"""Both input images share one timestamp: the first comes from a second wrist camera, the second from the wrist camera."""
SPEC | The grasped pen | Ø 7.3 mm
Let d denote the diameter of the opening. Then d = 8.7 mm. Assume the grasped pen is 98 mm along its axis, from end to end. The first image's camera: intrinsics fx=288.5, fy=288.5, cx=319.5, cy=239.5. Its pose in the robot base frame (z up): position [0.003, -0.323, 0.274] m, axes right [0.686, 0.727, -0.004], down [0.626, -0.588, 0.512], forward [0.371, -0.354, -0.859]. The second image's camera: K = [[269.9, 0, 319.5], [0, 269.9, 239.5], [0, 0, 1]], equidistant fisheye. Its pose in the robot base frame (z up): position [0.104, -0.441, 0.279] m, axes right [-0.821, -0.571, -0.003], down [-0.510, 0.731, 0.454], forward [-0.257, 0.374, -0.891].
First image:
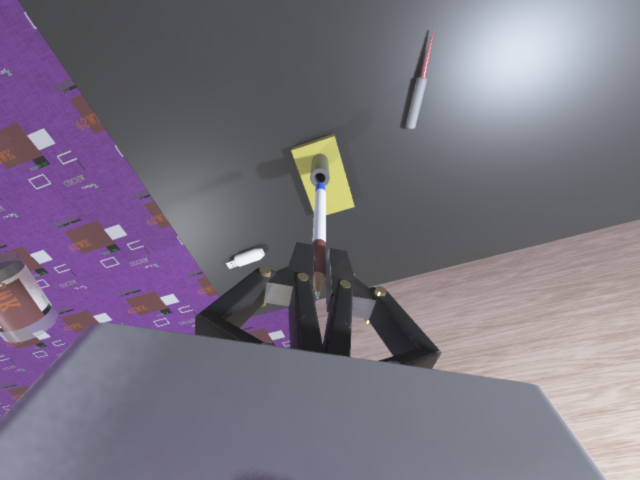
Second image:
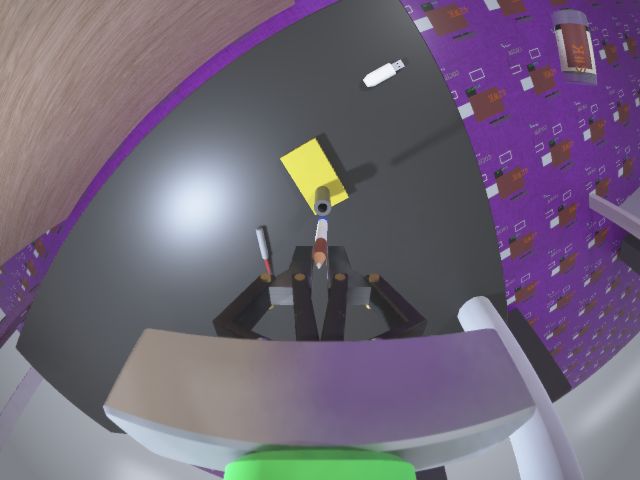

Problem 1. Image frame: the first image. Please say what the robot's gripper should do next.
Swing the grasped pen's tail end 10° closer to the camera, pivoting on its leading end. Shift the grasped pen 1 mm left and 2 mm farther from the camera. Then slide it straight in.
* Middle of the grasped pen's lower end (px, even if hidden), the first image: (320, 186)
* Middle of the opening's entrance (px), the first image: (319, 178)
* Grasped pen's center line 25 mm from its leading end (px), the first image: (320, 206)
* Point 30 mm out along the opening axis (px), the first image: (319, 192)
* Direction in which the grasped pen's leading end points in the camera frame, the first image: [0.01, -0.66, 0.75]
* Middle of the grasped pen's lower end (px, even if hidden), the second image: (322, 220)
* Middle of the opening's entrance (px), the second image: (322, 208)
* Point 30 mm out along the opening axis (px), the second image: (323, 221)
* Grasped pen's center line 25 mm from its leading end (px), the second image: (322, 228)
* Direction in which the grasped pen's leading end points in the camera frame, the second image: [0.03, -0.29, 0.96]
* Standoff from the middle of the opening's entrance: 24 mm
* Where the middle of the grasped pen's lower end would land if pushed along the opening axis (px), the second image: (322, 210)
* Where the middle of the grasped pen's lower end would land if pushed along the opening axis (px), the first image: (320, 175)
